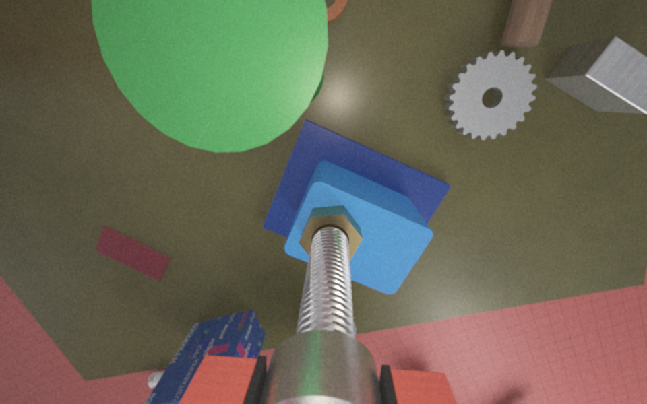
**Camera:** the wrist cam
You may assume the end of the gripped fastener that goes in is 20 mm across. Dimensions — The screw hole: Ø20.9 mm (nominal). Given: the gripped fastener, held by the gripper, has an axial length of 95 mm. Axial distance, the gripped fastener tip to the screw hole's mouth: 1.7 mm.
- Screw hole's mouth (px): (330, 241)
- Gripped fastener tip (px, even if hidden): (330, 242)
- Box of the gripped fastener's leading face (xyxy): [313, 227, 346, 257]
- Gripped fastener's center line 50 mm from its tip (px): (326, 308)
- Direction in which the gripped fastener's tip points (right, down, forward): [0.05, -0.36, 0.93]
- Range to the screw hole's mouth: 15.3 cm
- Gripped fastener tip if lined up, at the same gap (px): (330, 242)
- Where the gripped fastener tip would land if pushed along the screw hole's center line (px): (330, 241)
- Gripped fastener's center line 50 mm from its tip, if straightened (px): (326, 308)

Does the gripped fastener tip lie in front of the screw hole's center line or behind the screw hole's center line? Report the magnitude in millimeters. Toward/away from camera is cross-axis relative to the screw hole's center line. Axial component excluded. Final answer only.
0.0 mm

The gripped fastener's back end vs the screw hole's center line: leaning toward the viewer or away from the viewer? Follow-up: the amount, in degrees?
0 degrees

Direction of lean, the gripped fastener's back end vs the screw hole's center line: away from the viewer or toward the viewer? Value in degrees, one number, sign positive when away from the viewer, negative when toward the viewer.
0
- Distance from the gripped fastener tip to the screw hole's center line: 0.0 mm
